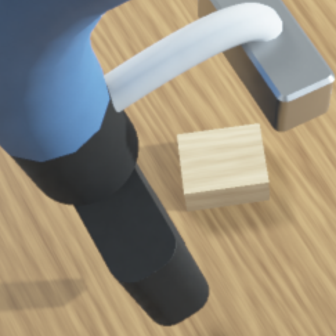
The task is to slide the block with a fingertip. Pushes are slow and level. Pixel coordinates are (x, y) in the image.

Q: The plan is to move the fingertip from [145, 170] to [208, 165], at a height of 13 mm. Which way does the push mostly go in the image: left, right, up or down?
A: right

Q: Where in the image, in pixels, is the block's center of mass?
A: [223, 167]

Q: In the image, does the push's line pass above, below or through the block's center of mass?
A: Through it

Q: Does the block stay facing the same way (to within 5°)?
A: Yes
